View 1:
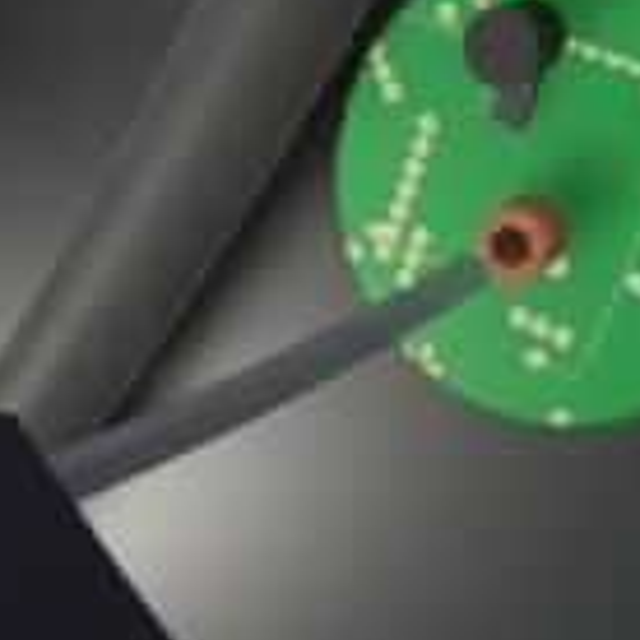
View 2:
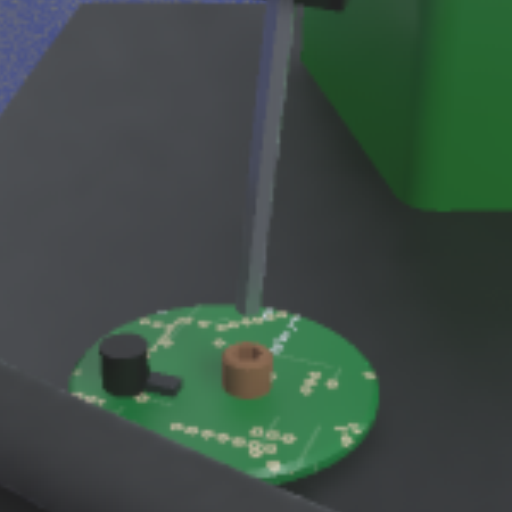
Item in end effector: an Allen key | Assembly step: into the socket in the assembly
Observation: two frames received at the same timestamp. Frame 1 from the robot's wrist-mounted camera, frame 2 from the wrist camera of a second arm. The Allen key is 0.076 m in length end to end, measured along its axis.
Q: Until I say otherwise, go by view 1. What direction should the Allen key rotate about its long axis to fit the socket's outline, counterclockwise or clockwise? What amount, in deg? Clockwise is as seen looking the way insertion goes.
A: Hard to tell from this view: probably between 20° clockwise and 8° counterclockwise. I'd look again from closer, or from another side.
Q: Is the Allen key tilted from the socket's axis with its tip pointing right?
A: Yes
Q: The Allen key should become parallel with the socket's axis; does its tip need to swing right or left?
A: Left
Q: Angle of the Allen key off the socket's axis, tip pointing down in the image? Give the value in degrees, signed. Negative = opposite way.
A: -4
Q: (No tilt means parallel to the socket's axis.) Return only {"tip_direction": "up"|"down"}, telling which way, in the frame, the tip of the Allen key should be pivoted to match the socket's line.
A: {"tip_direction": "down"}
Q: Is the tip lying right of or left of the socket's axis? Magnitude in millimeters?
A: 0.1 mm left
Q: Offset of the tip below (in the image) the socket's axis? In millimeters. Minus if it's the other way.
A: 0.0
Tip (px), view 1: (473, 271)
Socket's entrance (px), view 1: (509, 247)
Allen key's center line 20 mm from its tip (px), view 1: (301, 368)
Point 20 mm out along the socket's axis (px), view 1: (393, 326)
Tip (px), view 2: (247, 310)
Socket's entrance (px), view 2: (247, 353)
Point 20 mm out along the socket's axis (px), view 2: (249, 220)
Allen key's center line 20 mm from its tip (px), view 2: (260, 183)
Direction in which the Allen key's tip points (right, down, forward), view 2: [-0.14, 0.75, 0.64]
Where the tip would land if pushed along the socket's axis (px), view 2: (247, 353)
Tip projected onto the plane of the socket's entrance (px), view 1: (508, 246)
